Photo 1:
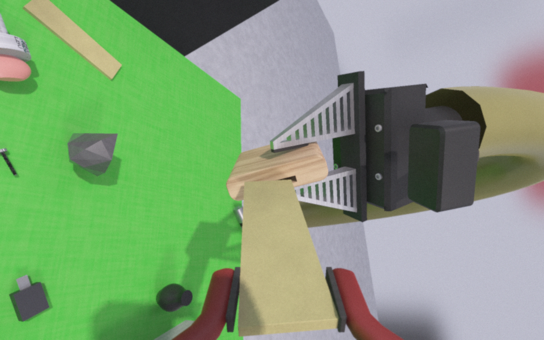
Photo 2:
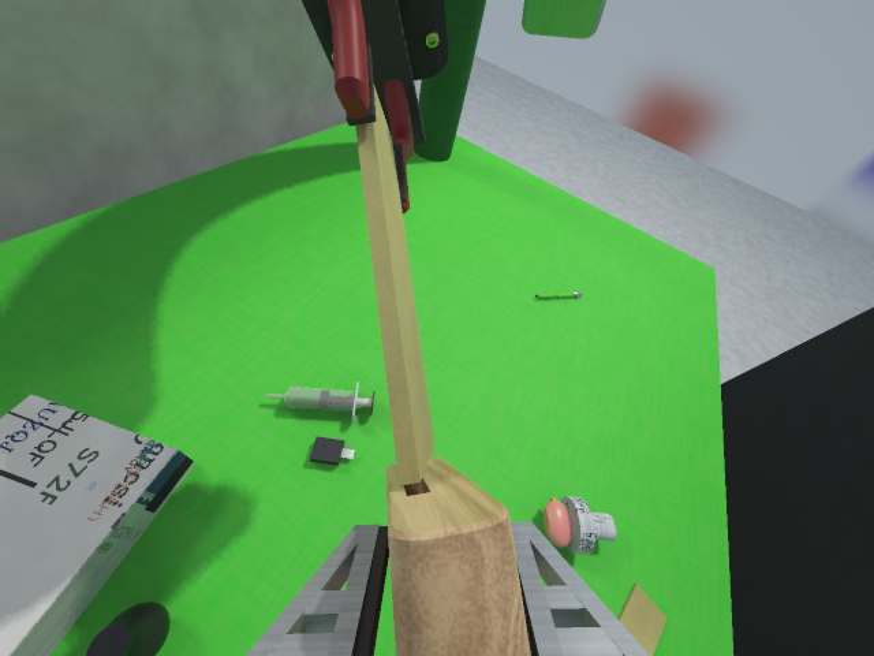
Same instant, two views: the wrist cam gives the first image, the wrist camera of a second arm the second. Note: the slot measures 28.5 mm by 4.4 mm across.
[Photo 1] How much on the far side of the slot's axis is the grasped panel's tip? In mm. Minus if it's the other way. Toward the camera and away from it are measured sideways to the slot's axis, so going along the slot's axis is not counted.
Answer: -1.2
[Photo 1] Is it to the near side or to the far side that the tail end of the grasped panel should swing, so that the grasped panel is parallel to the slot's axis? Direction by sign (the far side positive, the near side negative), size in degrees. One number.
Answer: -1
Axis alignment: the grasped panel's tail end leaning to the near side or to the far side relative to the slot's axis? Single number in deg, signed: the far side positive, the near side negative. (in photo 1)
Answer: +1
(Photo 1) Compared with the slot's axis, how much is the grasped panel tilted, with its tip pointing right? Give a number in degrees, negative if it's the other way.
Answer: -6
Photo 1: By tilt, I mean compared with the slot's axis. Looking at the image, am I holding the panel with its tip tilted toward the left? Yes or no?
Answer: Yes
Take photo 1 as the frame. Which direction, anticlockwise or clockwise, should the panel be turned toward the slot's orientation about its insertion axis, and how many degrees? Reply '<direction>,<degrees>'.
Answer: anticlockwise,15
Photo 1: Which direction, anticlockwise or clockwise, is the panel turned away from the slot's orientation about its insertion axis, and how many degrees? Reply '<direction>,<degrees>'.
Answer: clockwise,15
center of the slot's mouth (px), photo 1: x=273, y=184
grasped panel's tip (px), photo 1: x=268, y=183
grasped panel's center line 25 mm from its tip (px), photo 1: x=271, y=204
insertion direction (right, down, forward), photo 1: [0.03, -0.36, 0.93]
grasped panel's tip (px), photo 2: x=420, y=463
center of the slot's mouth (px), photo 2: x=412, y=478
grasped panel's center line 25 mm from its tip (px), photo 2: x=406, y=354
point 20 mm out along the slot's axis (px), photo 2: x=404, y=385
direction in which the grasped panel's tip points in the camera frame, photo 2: [0.15, 0.98, -0.15]
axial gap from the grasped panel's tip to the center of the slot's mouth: 2.5 mm
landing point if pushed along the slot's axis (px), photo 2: x=421, y=474
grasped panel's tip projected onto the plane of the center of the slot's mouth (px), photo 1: x=268, y=181
